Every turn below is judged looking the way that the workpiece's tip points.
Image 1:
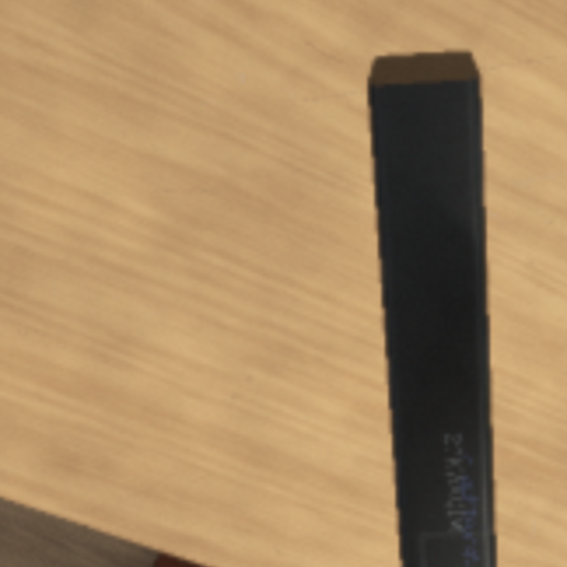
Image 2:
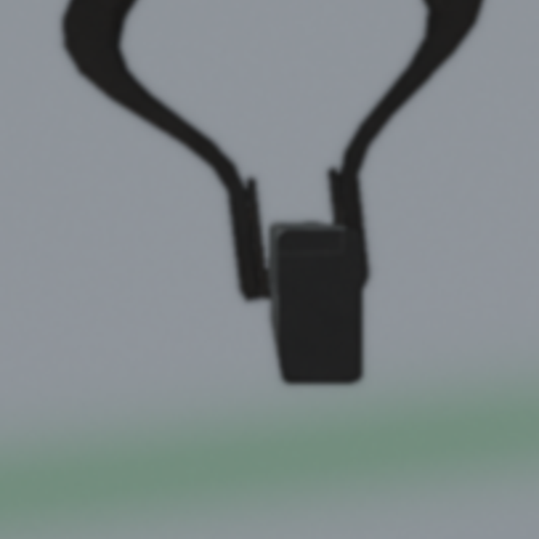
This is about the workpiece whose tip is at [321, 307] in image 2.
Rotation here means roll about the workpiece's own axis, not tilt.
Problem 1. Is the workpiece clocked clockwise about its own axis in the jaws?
No
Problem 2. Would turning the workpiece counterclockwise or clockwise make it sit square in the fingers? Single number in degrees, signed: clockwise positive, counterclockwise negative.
6
